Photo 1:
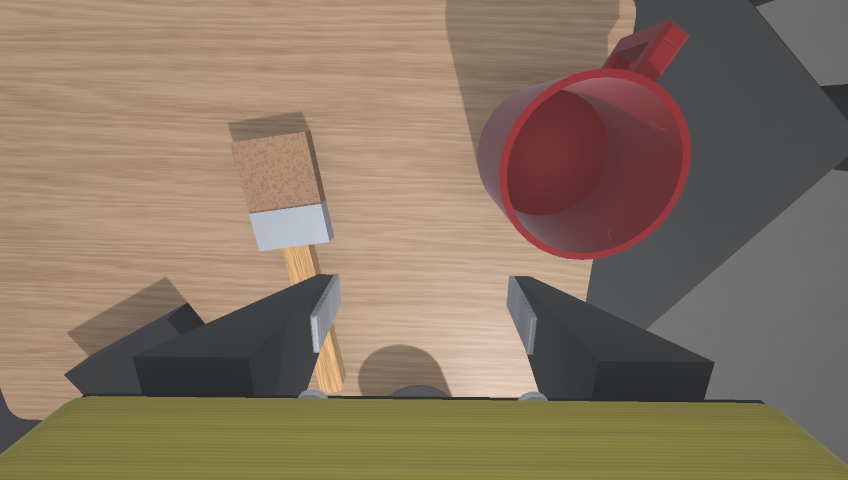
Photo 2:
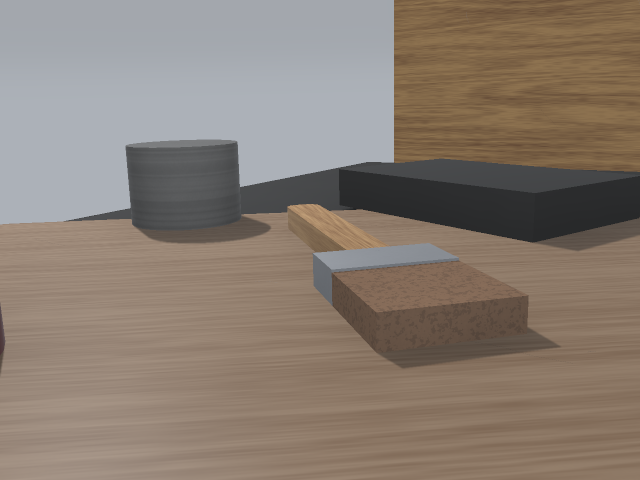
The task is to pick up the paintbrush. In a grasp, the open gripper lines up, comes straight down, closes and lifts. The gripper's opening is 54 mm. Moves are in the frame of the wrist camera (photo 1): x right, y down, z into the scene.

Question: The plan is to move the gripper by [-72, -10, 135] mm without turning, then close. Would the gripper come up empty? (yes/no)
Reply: yes
